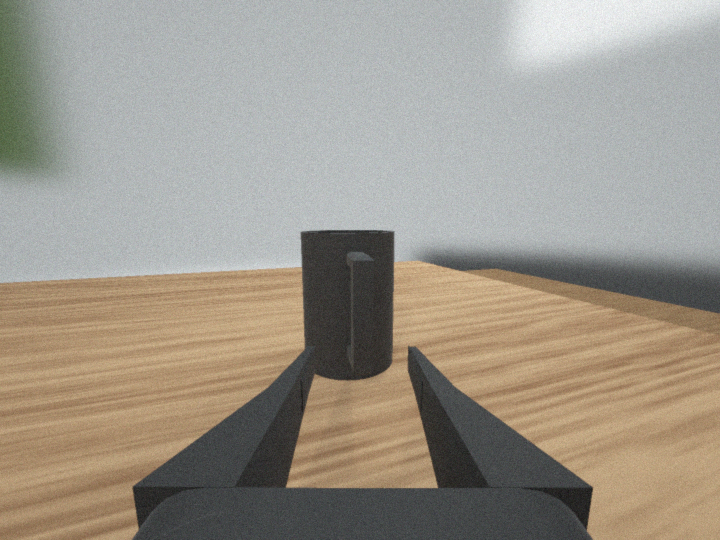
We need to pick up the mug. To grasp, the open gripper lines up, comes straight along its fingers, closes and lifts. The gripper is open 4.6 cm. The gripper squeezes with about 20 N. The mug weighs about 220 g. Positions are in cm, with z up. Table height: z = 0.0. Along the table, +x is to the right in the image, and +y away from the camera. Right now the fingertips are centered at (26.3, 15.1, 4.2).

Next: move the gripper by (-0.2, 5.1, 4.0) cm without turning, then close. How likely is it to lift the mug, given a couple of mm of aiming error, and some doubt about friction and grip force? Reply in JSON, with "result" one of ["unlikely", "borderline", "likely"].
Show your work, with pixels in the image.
Open fingertips: (323, 263) and (394, 263)
Their height above the table: 8.3 cm
Way in: clear.
The fingers overlap it by 2.7 cm from their tips.
Width at the pads: 1.5 cm
Once gripped, the pads press on it head-on.
Weight: about 220 g
Center of mass: (349, 306)
The pads can hold that.
Answer: {"result": "likely"}

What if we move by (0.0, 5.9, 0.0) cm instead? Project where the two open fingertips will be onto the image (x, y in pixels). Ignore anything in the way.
(328, 319) and (394, 319)

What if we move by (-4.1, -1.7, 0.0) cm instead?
(217, 375) and (320, 375)

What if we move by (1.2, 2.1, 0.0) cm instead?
(342, 341) and (423, 341)

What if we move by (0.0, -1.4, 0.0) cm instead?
(311, 371) and (412, 371)
